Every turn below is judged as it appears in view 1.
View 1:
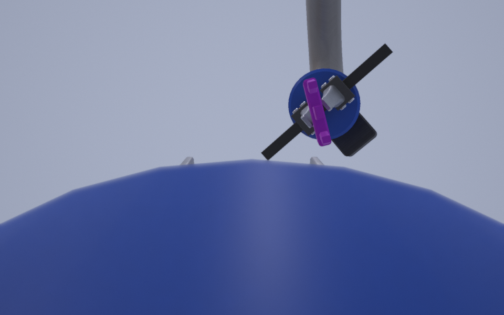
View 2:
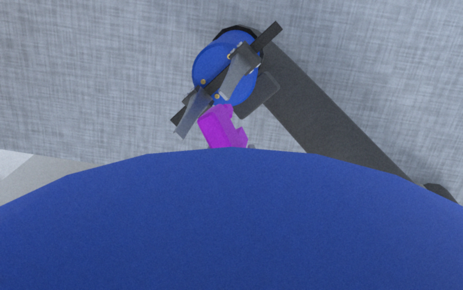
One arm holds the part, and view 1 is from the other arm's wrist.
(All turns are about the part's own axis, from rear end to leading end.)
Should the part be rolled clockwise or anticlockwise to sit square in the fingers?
Anticlockwise

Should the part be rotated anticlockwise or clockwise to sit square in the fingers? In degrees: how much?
26.9° anticlockwise
